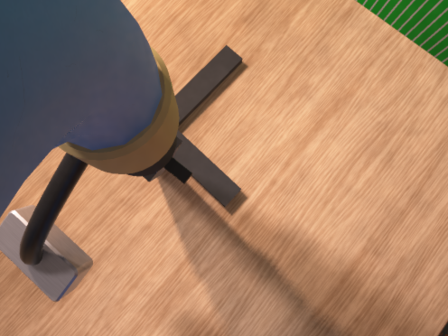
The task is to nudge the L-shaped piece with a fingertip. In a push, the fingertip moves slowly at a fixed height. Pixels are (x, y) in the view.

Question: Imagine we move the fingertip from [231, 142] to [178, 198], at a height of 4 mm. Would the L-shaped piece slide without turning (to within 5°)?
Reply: No.
